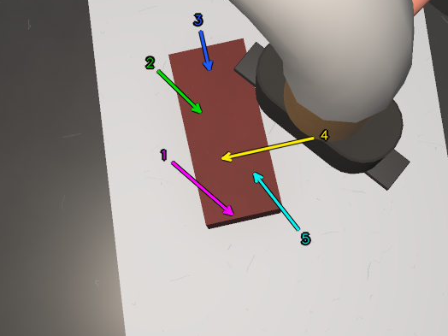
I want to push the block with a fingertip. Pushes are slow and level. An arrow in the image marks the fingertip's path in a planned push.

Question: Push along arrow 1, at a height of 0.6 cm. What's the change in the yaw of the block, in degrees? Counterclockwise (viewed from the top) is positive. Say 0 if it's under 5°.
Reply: 20
